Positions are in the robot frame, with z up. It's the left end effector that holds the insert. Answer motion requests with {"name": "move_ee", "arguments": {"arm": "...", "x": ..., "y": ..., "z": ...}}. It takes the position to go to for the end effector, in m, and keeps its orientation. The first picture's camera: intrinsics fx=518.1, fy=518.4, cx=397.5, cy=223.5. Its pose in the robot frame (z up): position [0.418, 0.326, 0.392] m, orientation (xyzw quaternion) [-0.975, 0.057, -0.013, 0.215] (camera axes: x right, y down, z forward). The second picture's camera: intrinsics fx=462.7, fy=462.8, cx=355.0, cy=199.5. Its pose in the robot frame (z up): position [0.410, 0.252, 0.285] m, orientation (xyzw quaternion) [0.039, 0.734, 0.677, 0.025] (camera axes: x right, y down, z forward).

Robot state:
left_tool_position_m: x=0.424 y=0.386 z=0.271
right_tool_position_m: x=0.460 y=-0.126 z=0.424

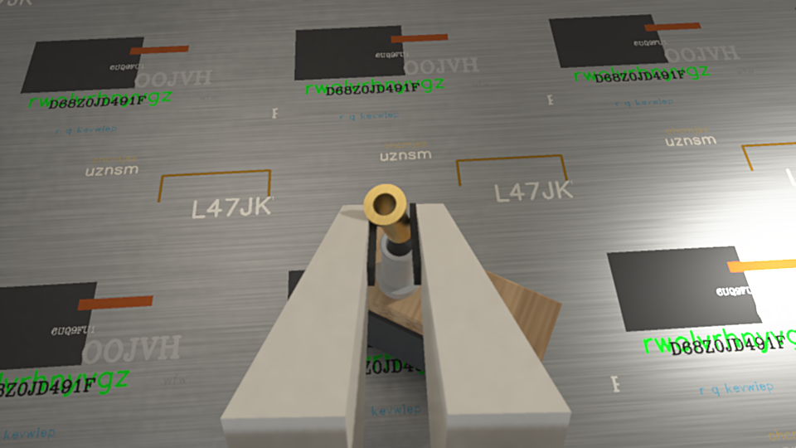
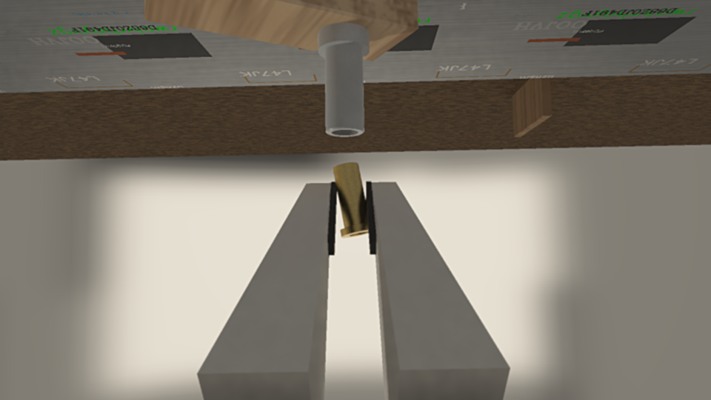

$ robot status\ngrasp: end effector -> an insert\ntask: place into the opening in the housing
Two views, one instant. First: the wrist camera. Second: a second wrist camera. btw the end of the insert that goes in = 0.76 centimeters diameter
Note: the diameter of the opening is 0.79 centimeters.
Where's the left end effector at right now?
x=0.424 y=0.386 z=0.271
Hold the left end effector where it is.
{"name": "move_ee", "arguments": {"arm": "left", "x": 0.424, "y": 0.386, "z": 0.271}}
